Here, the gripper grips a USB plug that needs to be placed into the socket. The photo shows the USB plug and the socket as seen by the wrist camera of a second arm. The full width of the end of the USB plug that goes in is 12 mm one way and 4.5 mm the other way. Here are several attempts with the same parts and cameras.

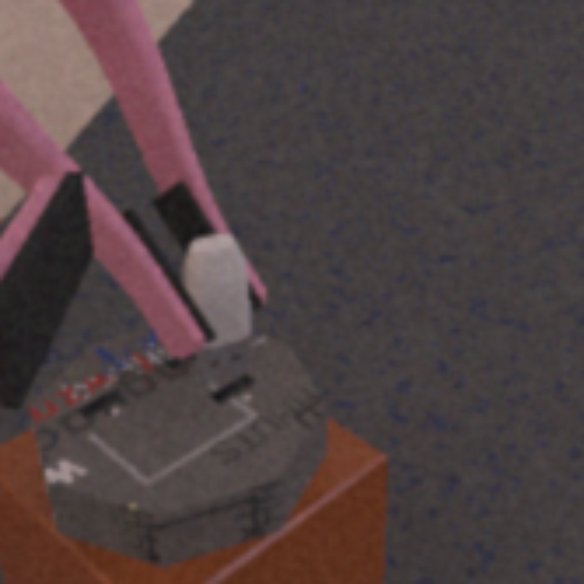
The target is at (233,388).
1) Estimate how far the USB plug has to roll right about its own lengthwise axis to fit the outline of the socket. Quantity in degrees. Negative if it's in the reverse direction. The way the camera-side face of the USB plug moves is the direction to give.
+20

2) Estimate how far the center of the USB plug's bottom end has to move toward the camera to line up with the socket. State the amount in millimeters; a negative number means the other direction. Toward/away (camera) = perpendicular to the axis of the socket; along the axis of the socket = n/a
-3.4

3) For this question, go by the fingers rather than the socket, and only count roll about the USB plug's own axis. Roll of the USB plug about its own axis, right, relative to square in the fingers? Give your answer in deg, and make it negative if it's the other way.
-29

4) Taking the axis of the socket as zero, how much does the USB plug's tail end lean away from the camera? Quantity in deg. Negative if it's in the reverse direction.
-1

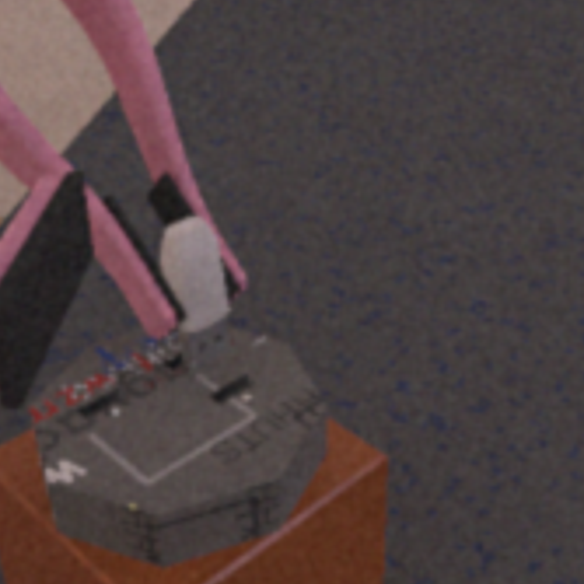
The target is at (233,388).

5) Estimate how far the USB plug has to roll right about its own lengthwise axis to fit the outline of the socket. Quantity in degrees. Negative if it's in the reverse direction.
0

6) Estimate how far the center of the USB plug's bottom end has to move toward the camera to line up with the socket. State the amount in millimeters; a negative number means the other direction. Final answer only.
+7.1

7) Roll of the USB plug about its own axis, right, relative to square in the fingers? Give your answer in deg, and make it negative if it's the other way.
0

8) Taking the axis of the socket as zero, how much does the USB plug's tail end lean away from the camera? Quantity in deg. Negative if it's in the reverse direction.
+4

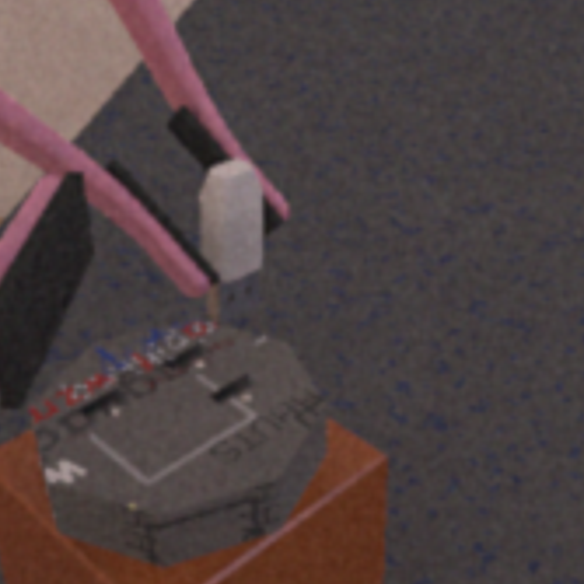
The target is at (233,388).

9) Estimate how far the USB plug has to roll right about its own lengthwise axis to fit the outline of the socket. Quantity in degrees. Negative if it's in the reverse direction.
0

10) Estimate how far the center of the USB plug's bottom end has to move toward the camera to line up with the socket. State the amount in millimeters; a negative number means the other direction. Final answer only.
-1.3

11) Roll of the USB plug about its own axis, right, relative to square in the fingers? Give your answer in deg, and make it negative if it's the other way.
-1

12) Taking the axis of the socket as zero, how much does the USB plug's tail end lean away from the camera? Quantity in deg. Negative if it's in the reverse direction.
0

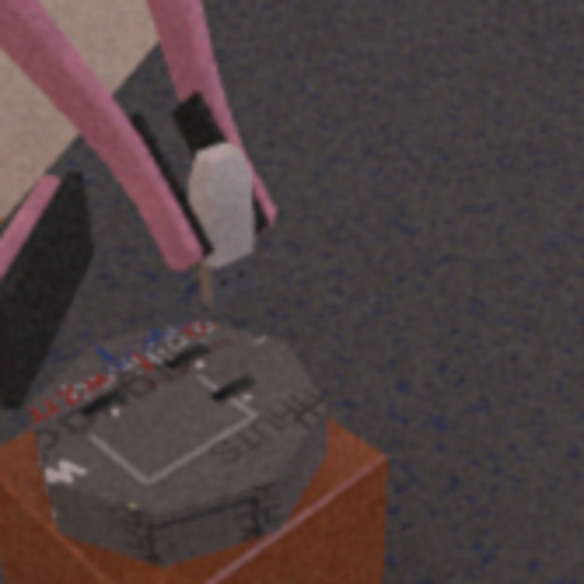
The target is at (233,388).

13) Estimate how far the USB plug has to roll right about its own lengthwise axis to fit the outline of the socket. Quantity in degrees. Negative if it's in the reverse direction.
0

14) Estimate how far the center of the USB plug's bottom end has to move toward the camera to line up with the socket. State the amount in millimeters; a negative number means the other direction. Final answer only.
0.0

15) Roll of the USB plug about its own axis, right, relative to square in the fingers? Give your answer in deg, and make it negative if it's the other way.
0

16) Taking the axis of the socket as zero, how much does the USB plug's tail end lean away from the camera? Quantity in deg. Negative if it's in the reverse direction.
0

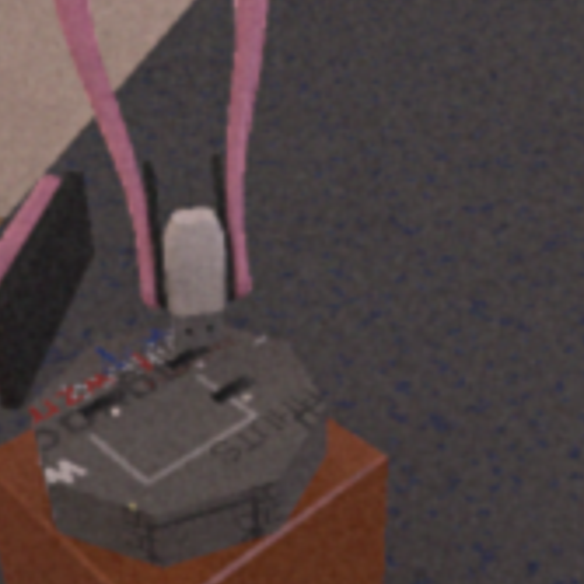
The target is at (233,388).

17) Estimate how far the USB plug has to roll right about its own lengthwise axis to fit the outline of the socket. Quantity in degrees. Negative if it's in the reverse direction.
+29

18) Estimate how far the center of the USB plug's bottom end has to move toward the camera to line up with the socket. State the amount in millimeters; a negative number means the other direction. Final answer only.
+11.4

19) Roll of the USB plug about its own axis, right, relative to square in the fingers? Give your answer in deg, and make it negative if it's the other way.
+6

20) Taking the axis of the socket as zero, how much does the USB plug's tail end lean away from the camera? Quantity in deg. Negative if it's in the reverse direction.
-1

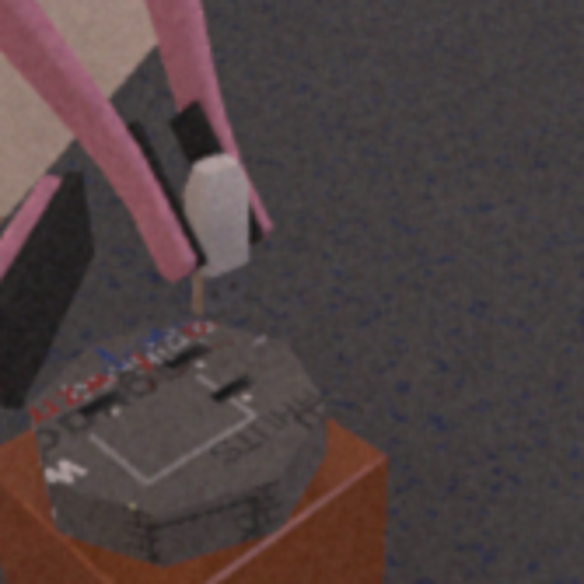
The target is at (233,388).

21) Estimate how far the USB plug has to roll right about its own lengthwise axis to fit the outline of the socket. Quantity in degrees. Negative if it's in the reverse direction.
+3

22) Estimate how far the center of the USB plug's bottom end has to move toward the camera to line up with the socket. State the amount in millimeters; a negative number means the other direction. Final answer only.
-1.2

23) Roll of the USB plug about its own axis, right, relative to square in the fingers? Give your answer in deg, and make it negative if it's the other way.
-3

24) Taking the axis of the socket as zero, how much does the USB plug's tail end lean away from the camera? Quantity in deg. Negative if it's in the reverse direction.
-1
